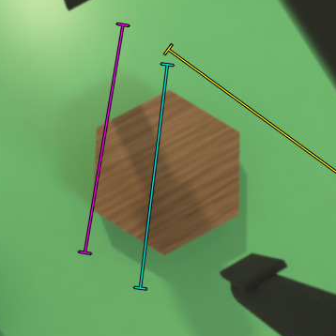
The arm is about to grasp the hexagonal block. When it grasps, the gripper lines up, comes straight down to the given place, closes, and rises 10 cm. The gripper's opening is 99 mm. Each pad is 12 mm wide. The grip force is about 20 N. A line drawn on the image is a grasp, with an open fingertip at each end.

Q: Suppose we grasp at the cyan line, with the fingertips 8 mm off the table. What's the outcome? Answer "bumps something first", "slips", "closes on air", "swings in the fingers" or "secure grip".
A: secure grip
